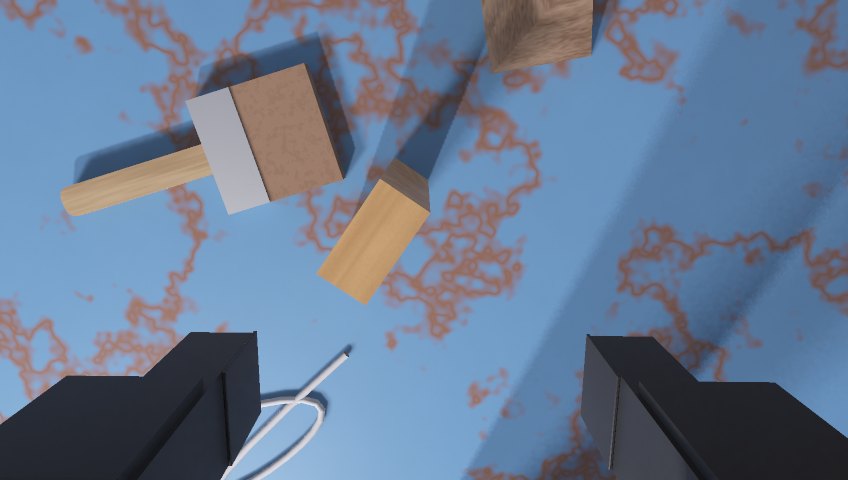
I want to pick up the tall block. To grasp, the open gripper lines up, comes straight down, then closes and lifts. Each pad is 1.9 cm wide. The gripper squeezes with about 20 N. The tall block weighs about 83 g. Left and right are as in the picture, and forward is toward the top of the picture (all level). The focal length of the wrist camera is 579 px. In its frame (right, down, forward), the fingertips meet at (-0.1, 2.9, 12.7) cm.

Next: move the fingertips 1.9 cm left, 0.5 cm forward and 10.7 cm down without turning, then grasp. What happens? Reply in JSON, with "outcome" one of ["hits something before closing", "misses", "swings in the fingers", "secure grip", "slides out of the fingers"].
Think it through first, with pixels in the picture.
Open fingertips: (284, 243) and (463, 245)
Their height above the table: 12.5 cm
Way in: clear.
Between the pads: nothing. They close 0.9 cm short of it.
Answer: {"outcome": "misses"}

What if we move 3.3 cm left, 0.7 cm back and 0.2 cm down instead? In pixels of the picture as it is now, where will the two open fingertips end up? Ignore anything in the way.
(115, 396) and (432, 399)

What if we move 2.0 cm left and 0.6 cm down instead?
(181, 360) and (491, 363)

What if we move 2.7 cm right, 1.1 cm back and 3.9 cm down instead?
(391, 348) and (636, 350)
